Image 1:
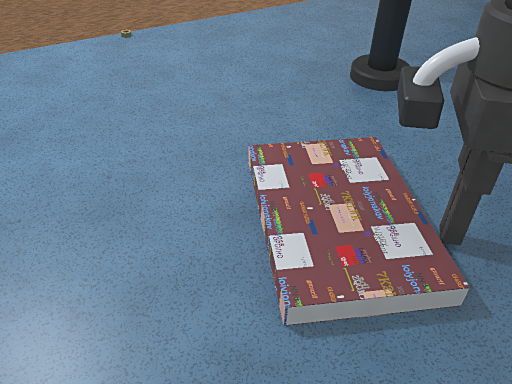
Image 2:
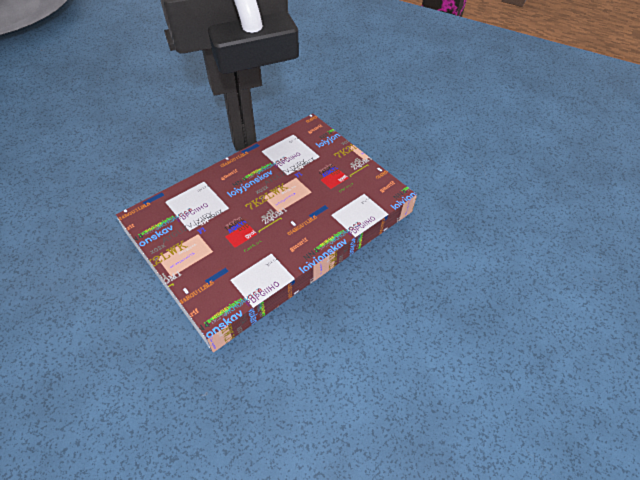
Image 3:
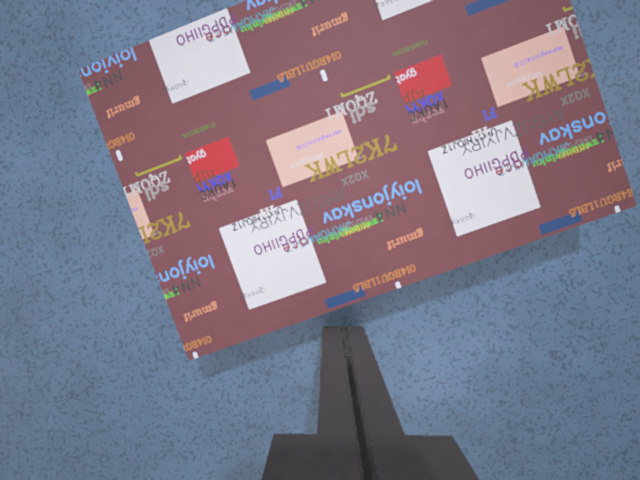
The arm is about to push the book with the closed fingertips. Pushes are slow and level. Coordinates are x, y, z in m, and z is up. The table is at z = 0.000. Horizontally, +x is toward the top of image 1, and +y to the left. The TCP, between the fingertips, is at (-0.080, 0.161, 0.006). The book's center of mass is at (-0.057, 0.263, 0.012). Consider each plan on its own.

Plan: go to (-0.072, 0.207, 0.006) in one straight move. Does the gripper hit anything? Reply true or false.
true

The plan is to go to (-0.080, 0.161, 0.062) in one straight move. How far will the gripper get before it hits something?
All the way

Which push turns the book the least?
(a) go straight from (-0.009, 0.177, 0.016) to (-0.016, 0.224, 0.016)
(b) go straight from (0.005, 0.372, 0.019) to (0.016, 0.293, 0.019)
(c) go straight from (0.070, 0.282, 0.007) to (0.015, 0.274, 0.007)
(c)
